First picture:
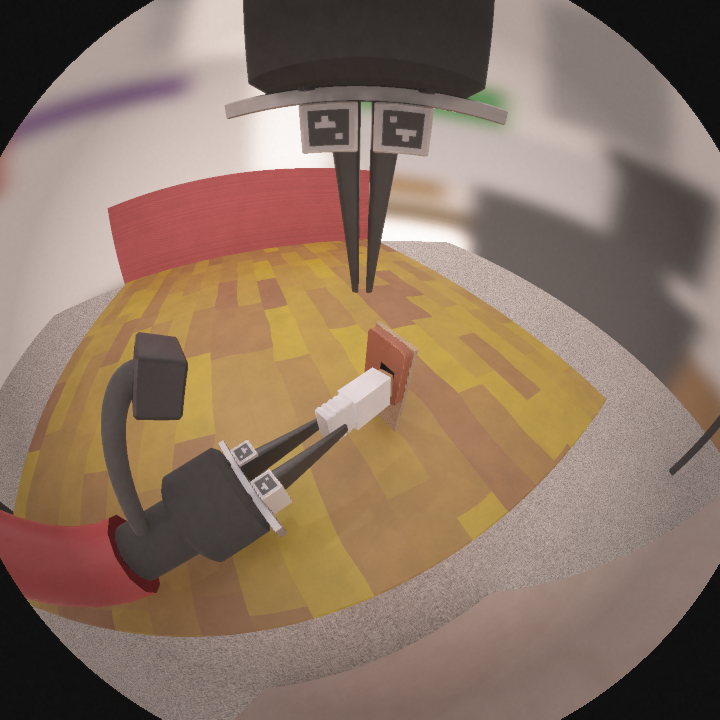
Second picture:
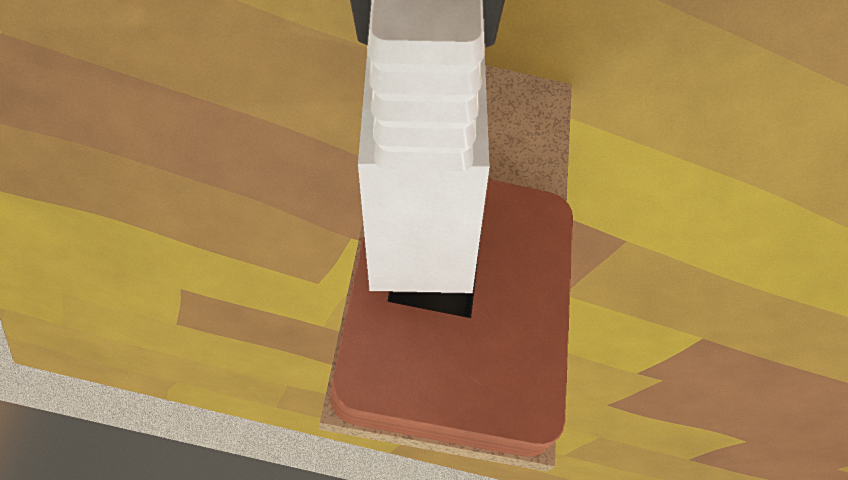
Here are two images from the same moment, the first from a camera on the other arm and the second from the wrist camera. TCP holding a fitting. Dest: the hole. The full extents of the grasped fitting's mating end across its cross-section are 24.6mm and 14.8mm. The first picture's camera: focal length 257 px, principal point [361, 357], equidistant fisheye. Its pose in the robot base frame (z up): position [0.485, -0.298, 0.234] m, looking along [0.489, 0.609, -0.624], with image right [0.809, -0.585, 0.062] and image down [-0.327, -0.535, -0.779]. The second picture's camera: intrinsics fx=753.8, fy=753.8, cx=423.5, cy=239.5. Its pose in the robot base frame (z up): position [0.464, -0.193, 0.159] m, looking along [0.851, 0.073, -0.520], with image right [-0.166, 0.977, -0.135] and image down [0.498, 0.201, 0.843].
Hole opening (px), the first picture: [385, 378]
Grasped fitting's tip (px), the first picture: [386, 382]
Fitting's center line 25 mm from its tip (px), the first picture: [368, 396]
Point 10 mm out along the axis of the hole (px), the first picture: [377, 382]
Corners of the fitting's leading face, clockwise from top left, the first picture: [381, 368], [393, 375], [392, 394], [381, 388]
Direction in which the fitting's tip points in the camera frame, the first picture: [0.71, -0.44, 0.56]
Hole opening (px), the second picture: [437, 254]
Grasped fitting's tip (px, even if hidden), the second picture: [421, 247]
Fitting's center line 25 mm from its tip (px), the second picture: [423, 178]
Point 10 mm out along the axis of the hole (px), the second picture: [445, 232]
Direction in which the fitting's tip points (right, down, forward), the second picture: [-0.01, 0.55, 0.83]
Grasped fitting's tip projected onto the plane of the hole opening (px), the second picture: [420, 251]
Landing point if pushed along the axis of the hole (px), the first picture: [388, 381]
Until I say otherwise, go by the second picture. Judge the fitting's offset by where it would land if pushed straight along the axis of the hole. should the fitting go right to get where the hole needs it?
yes
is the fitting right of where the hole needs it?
no
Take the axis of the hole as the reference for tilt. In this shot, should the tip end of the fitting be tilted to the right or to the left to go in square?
It should be tilted to the left.
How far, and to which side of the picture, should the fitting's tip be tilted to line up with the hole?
9° to the left
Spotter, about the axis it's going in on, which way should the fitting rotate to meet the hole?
Clockwise
